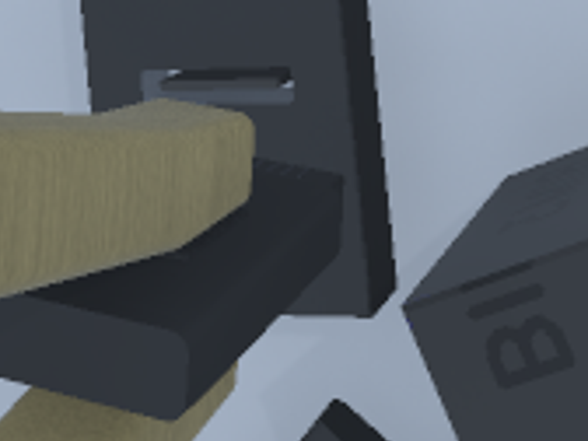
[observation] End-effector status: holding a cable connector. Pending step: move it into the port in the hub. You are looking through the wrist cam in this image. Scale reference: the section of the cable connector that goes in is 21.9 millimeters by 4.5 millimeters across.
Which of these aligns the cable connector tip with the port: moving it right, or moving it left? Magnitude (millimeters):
15.8 mm left
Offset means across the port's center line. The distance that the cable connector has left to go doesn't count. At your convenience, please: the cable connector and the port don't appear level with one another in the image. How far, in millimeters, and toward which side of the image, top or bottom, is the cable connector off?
Toward the bottom, 3.5 mm
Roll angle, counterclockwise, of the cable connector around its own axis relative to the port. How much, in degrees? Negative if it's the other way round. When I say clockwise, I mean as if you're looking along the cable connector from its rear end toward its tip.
-11
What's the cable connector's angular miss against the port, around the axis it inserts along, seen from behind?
11 degrees clockwise
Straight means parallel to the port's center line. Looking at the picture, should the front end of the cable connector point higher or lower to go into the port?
lower
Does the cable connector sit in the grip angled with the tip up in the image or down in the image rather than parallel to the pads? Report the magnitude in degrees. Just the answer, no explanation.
2° up
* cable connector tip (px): (256, 175)
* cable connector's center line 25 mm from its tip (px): (165, 249)
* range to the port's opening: 23.5 cm
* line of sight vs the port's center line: 27°
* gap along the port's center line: 24.8 mm
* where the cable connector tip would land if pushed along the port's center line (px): (325, 123)
